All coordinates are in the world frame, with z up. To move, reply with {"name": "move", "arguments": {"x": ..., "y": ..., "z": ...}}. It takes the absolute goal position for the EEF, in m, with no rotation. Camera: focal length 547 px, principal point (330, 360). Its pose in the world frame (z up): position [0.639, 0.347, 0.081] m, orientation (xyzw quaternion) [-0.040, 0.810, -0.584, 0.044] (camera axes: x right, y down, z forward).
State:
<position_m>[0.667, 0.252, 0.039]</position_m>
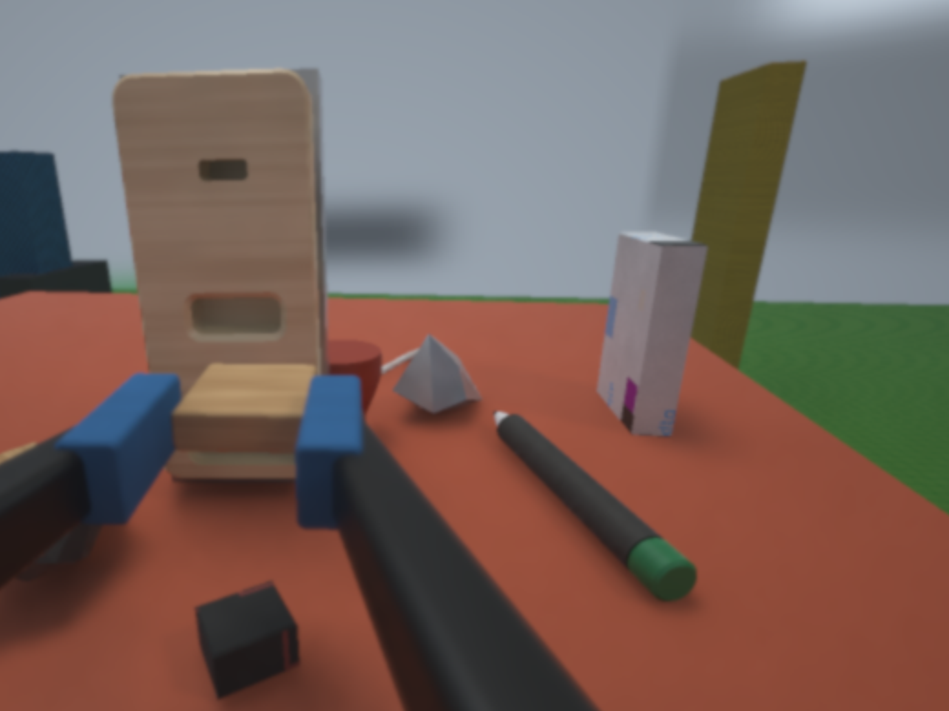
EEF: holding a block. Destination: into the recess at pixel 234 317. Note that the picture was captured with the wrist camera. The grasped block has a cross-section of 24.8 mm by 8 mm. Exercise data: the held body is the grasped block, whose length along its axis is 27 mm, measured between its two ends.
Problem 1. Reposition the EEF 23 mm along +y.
{"name": "move", "arguments": {"x": 0.667, "y": 0.275, "z": 0.039}}
